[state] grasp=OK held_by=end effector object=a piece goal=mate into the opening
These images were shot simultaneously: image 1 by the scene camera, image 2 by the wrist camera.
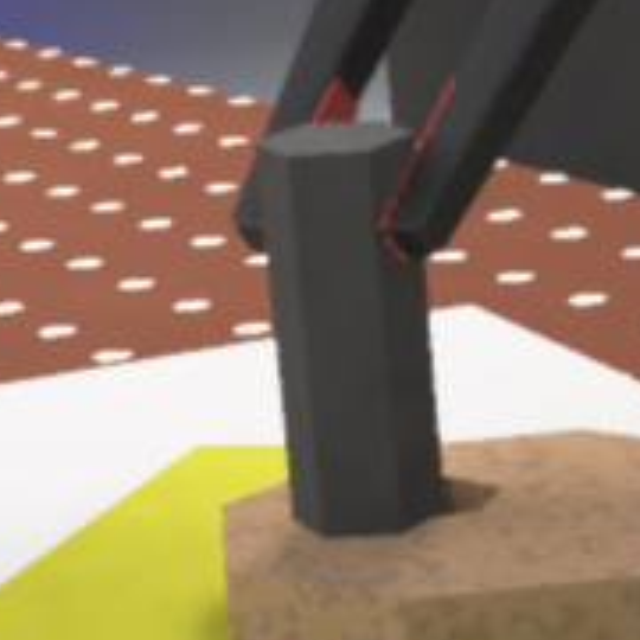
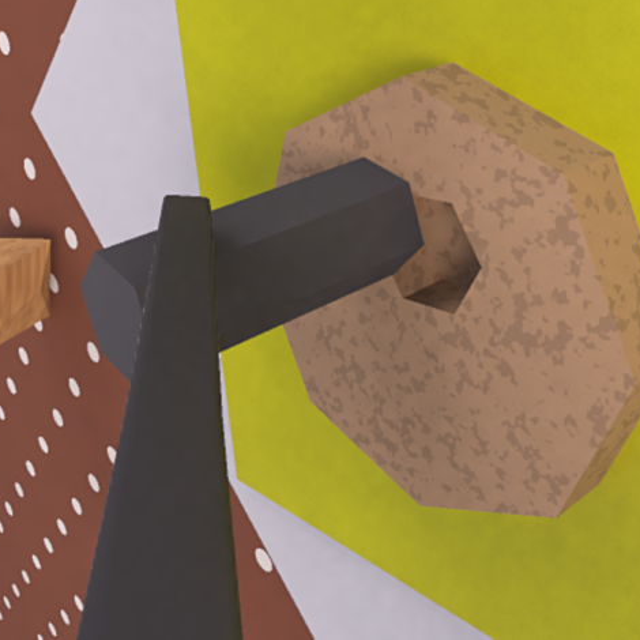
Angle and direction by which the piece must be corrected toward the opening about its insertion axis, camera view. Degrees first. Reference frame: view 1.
16° counterclockwise

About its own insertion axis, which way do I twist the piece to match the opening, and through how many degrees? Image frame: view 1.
Counterclockwise, through 16 degrees.

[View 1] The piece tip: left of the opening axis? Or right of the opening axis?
Left

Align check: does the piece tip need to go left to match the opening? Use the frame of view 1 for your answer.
No

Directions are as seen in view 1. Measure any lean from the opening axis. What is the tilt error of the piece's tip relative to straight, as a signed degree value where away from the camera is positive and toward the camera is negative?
+3°

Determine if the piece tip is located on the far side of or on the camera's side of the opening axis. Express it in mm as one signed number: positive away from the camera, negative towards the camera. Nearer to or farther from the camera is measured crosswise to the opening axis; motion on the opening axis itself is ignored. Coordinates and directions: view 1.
-8.5

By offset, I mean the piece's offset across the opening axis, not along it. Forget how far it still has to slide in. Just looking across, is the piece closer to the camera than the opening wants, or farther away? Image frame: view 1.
closer
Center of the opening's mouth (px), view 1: [425, 499]
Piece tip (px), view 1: [369, 514]
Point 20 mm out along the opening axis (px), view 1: [414, 378]
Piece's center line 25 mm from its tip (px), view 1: [355, 363]
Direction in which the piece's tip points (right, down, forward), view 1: [0.08, 0.95, 0.32]
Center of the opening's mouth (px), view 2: [425, 253]
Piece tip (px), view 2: [378, 216]
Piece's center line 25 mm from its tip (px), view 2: [282, 254]
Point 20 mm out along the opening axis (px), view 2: [353, 285]
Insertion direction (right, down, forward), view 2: [0.78, -0.31, 0.54]
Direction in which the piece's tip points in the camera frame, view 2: [0.81, -0.32, 0.50]
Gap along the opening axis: 0.7 mm
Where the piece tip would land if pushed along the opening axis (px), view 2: [381, 215]
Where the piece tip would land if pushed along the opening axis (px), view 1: [369, 518]
